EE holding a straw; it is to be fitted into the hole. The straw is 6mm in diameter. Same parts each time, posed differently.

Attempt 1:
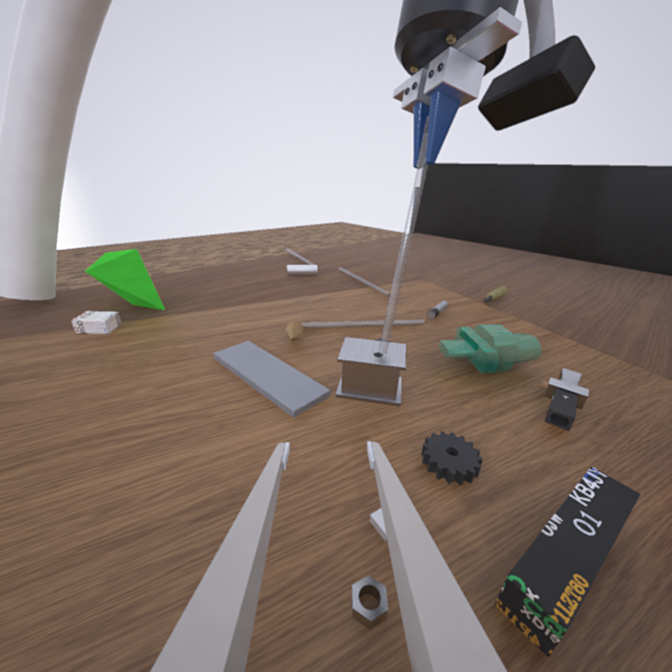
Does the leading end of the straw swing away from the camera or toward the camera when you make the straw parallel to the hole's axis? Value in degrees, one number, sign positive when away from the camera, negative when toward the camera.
+16

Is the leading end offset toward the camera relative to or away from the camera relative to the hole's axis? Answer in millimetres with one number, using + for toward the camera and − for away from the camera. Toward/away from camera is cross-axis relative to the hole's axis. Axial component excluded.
+1.9
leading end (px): (382, 352)
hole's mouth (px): (378, 354)
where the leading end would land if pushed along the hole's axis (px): (382, 356)
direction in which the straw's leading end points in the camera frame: [-0.18, 0.96, 0.20]

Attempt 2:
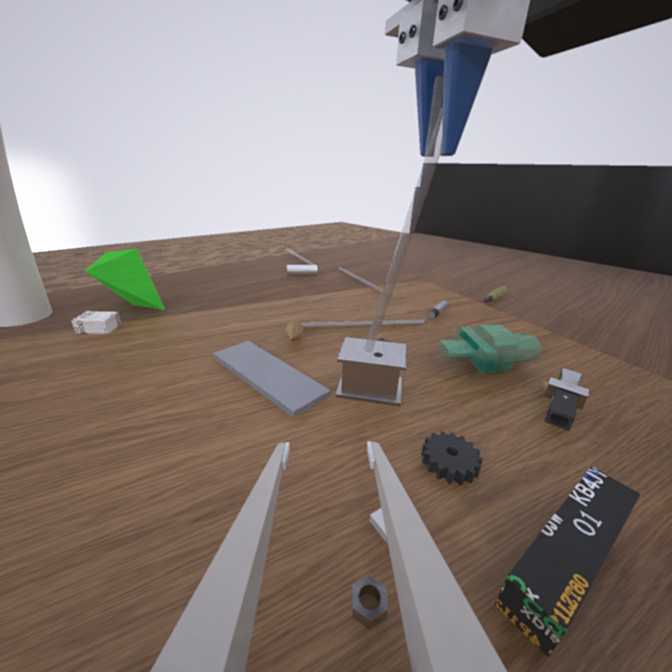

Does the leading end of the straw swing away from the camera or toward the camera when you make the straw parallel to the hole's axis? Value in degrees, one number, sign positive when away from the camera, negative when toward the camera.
-13

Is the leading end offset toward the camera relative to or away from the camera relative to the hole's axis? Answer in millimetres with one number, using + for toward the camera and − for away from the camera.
+4.8
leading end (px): (368, 349)
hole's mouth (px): (378, 354)
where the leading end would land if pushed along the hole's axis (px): (367, 357)
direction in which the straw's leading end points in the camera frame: [-0.17, 0.74, 0.65]

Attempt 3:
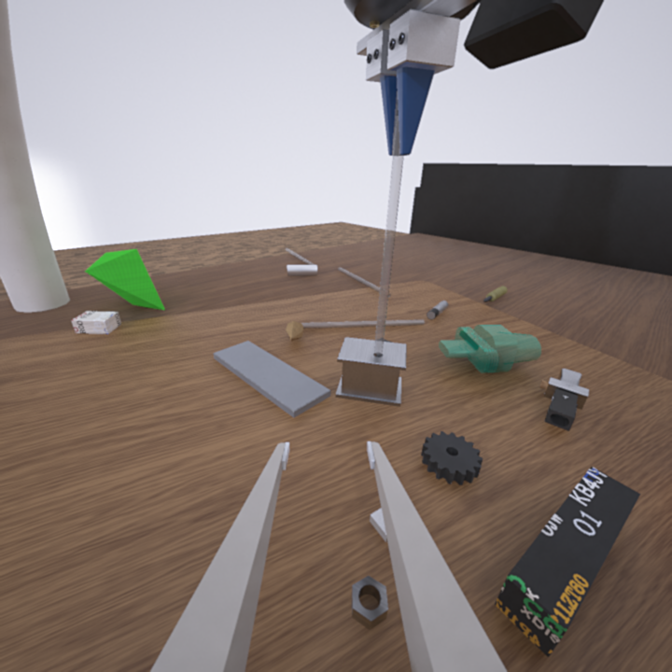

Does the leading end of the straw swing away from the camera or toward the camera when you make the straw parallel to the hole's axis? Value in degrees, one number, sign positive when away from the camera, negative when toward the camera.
0

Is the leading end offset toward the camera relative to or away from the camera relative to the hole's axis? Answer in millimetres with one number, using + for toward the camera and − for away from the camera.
+0.1
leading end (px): (378, 352)
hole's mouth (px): (378, 354)
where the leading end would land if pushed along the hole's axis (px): (377, 354)
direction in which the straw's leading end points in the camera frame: [-0.03, 0.90, 0.44]

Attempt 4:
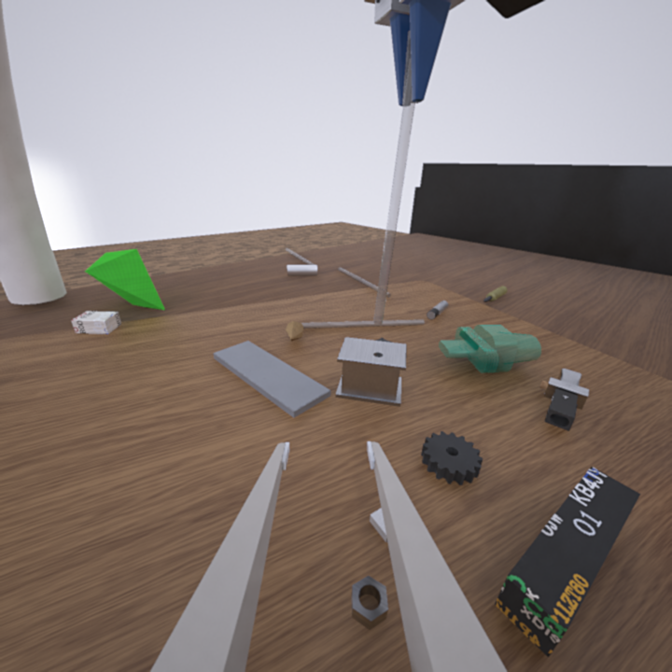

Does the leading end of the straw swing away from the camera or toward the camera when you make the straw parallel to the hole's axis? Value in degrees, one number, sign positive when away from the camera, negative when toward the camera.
0

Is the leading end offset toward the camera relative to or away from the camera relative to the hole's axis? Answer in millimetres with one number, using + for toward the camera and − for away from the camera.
+1.5
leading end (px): (377, 322)
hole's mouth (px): (378, 354)
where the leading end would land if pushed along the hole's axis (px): (374, 355)
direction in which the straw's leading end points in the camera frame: [-0.07, 0.89, 0.45]
